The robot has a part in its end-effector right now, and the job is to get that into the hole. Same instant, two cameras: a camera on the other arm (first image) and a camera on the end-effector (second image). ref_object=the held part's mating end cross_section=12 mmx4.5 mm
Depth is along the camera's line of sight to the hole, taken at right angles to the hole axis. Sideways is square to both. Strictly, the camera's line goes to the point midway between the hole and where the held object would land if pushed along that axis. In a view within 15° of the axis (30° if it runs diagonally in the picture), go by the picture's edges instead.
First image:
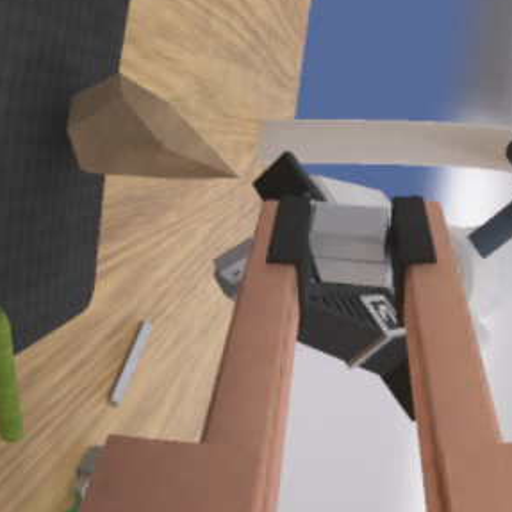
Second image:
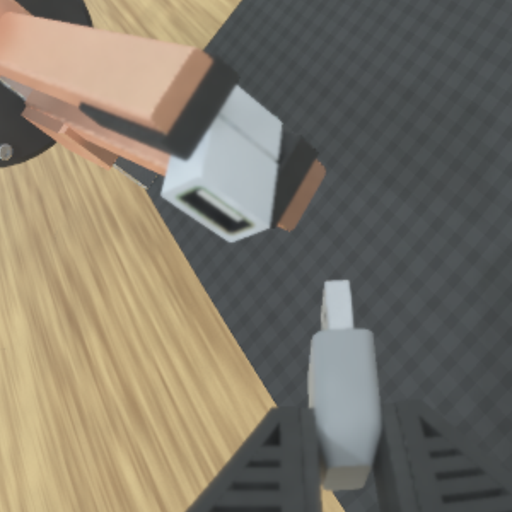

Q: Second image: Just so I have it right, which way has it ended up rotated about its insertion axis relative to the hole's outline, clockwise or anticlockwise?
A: Clockwise

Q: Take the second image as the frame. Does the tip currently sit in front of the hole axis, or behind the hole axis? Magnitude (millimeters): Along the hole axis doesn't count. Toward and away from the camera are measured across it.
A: behind, 22.6 mm

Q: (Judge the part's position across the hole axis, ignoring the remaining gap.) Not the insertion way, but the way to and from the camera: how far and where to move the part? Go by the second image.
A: 22.6 mm closer to the camera

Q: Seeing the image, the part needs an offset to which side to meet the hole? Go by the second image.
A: The left

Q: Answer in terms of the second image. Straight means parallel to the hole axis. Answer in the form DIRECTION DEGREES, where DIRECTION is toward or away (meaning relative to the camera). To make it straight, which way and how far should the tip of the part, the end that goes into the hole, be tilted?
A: toward 6
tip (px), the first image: [235, 254]
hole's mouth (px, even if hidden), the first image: [357, 266]
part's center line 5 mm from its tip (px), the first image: [240, 260]
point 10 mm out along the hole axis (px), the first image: [360, 283]
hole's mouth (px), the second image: [215, 211]
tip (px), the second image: [334, 298]
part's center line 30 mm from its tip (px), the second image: [344, 447]
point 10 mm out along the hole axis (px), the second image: [205, 264]
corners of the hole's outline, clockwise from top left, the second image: [177, 197], [199, 186], [253, 225], [230, 234]
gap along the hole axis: 1.6 mm
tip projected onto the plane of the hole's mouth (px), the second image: [335, 290]
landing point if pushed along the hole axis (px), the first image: [233, 252]

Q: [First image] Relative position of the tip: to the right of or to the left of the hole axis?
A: left

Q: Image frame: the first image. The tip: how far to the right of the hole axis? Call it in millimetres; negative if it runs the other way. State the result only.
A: -27.2

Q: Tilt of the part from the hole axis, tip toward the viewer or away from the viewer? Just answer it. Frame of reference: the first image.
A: toward

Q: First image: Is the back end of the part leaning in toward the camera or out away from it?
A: away

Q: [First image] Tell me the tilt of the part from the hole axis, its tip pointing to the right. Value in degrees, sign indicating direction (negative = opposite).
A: -5

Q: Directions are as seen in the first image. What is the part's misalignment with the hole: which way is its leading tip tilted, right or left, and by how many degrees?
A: Left, 5 degrees
